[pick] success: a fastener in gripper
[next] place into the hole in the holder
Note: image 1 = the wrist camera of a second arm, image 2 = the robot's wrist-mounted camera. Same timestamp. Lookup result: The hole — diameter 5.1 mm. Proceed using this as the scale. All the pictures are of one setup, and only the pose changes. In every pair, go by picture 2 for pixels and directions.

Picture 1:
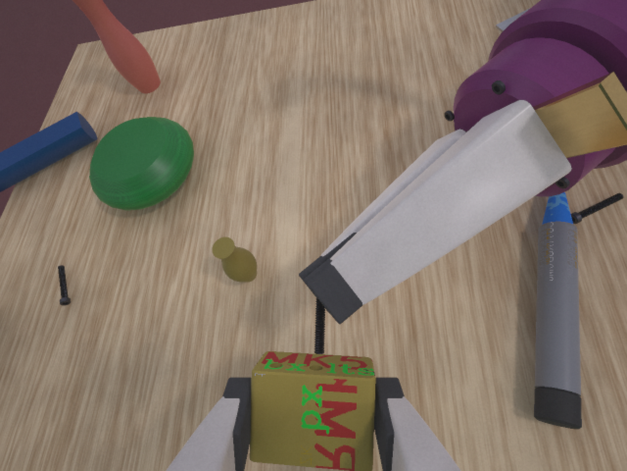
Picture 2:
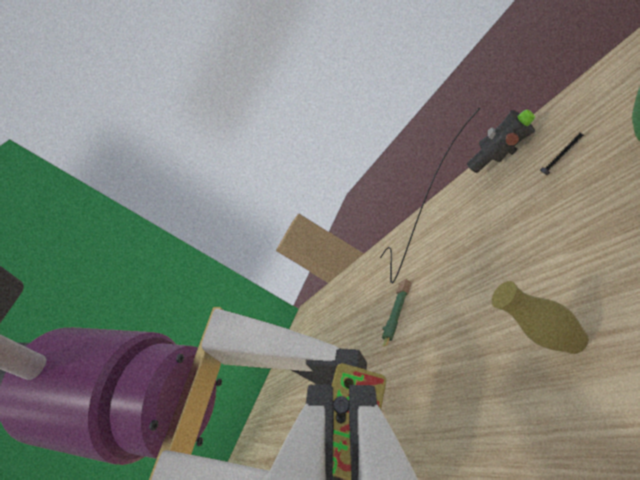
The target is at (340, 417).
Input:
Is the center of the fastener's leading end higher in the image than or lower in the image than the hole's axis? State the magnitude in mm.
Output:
lower, 1 mm
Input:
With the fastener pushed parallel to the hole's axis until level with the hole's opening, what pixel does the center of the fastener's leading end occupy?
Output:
(341, 420)

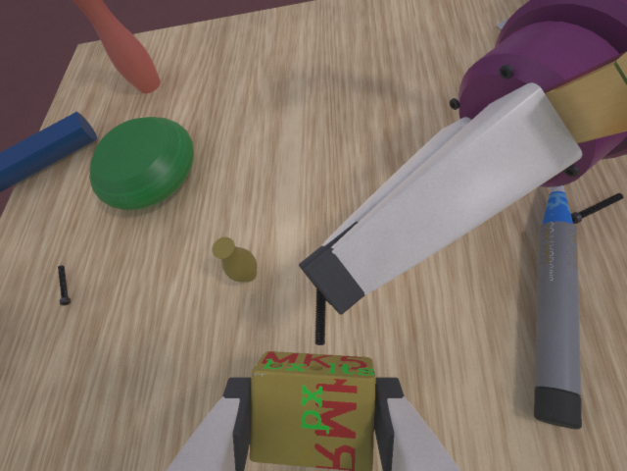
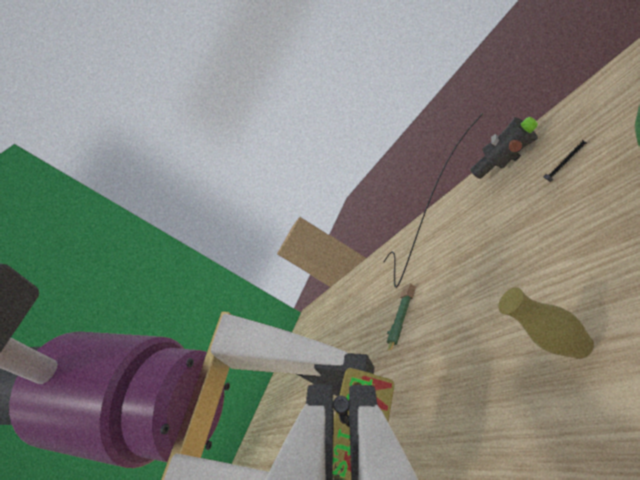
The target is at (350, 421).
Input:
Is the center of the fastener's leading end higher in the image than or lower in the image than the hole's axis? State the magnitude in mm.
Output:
lower, 1 mm
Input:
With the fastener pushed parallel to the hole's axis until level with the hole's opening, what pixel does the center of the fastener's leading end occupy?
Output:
(344, 423)

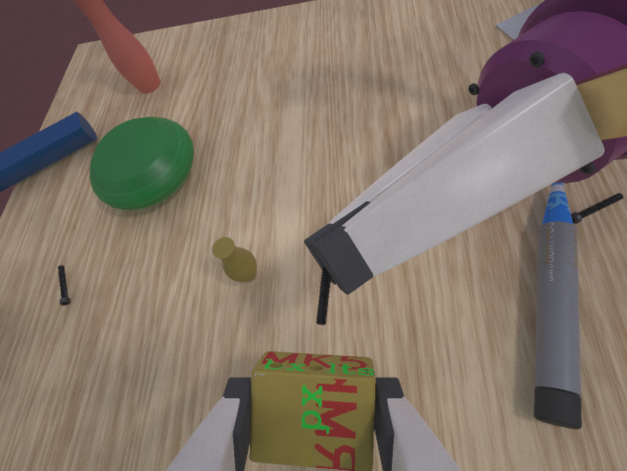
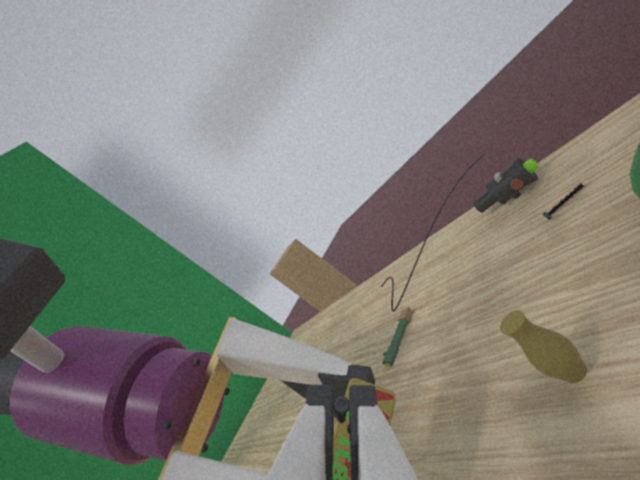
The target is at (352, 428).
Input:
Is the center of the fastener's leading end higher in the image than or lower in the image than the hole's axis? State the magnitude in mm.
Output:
0 mm
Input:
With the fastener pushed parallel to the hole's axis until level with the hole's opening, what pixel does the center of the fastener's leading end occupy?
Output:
(339, 428)
